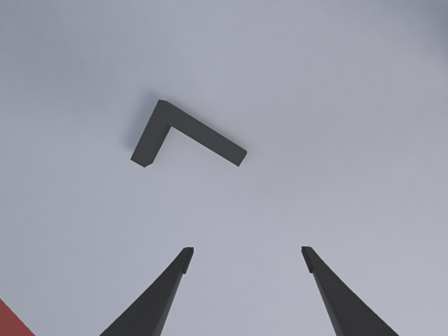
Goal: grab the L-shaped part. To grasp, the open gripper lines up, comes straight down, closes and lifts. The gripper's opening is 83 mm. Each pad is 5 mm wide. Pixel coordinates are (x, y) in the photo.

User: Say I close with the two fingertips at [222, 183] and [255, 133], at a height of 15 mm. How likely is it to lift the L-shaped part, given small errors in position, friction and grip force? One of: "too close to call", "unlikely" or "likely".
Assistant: likely
